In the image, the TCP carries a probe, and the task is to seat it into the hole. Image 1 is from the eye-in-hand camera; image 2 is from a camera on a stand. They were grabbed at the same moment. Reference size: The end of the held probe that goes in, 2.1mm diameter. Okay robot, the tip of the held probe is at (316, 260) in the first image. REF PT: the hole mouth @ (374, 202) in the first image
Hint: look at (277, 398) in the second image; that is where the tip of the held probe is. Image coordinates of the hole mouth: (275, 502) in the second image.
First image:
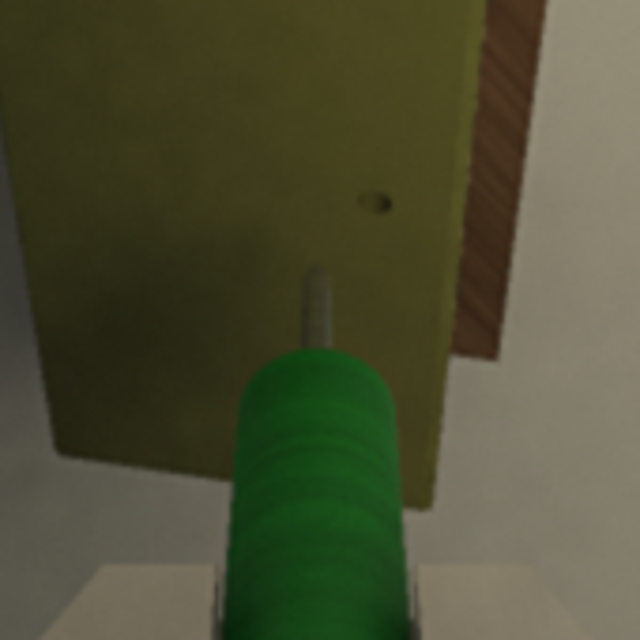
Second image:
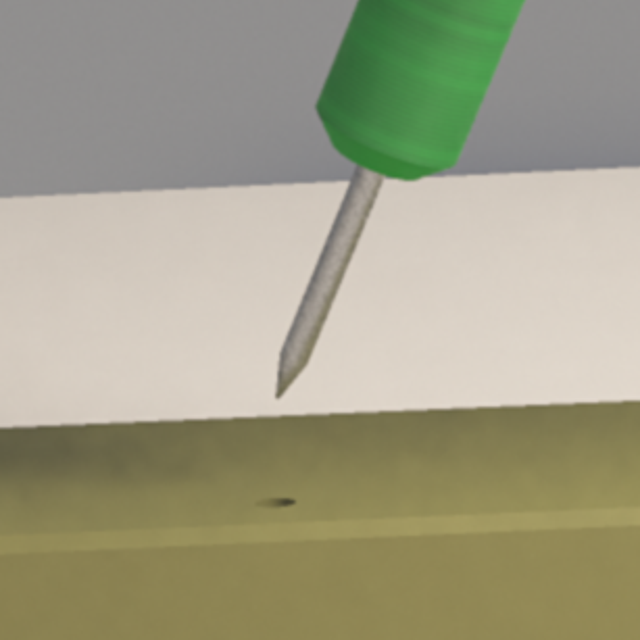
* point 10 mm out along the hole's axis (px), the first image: (357, 305)
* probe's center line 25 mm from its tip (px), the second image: (409, 78)
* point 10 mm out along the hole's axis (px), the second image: (268, 362)
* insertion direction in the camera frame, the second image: [0.03, 0.98, 0.20]
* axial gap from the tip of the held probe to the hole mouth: 6.7 mm
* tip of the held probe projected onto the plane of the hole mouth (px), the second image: (282, 490)
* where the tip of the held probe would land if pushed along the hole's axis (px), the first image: (329, 193)
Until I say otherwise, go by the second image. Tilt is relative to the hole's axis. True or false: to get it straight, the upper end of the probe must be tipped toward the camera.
False
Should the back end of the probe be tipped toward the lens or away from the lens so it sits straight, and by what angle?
Away from the lens, 10°
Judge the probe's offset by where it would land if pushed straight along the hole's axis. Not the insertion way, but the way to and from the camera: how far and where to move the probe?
3.7 mm closer to the camera
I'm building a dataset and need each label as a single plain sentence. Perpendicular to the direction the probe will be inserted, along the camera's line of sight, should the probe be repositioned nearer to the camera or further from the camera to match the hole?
It should be repositioned nearer to the camera.
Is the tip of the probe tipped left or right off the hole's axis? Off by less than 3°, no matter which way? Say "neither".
left
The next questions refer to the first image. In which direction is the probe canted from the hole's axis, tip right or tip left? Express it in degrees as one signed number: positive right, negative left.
-6
